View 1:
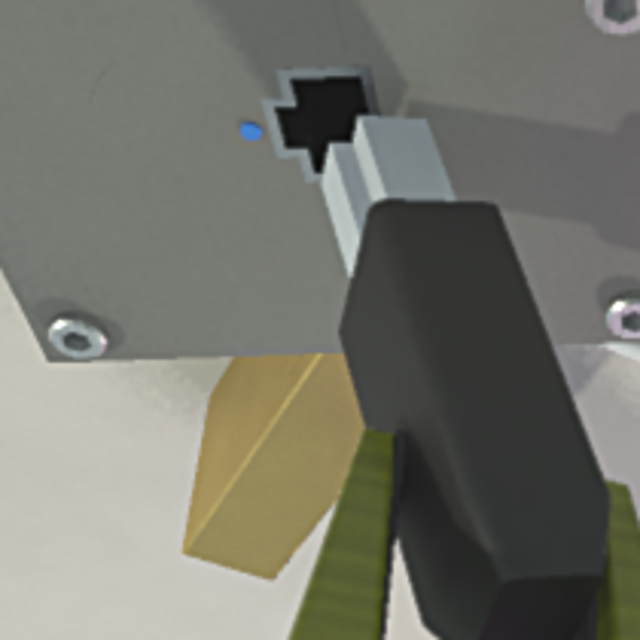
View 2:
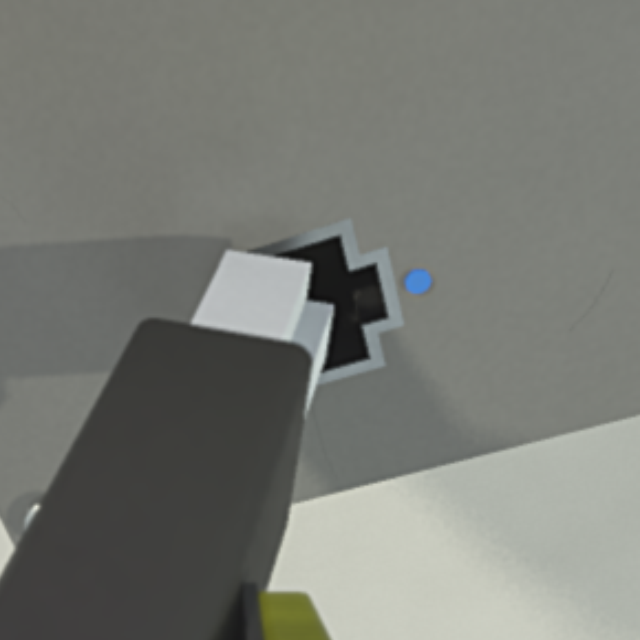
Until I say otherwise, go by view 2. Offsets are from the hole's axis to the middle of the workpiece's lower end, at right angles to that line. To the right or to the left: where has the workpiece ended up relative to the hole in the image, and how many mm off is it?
To the left, 4.3 mm
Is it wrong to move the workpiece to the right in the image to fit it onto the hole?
No
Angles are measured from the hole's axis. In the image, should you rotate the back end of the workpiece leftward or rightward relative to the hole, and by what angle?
Rightward, 17°
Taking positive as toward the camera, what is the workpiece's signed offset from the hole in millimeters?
+2.0 mm
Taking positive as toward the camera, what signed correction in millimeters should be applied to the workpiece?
-2.0 mm
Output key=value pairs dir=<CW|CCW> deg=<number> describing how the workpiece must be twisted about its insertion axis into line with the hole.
dir=CCW deg=21
